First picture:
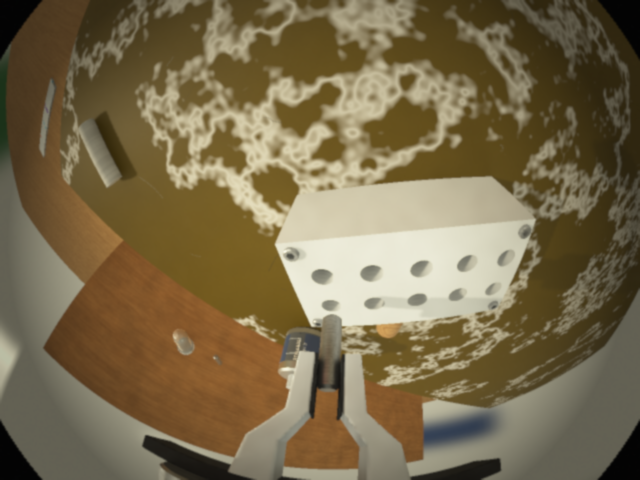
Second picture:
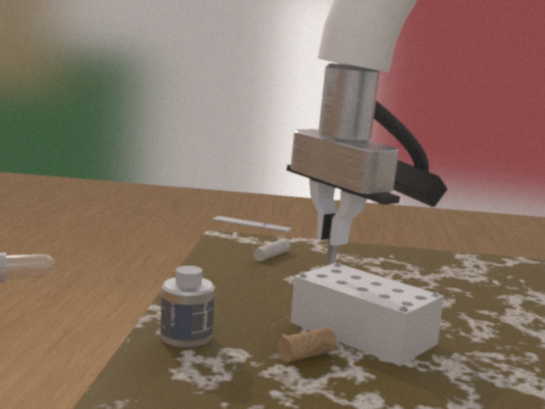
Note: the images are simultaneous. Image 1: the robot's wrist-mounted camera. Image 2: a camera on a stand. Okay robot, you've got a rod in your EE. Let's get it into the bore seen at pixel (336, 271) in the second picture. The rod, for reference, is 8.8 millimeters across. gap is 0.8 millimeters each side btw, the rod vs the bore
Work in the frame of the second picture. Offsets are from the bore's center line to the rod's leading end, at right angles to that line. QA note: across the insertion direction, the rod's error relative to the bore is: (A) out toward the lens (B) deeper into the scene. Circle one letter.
A
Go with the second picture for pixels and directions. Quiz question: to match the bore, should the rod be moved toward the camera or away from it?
Away from it
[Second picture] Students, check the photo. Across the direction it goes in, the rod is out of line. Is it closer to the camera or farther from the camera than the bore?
Closer
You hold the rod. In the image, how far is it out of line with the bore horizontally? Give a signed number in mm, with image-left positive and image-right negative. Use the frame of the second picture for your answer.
+6 mm
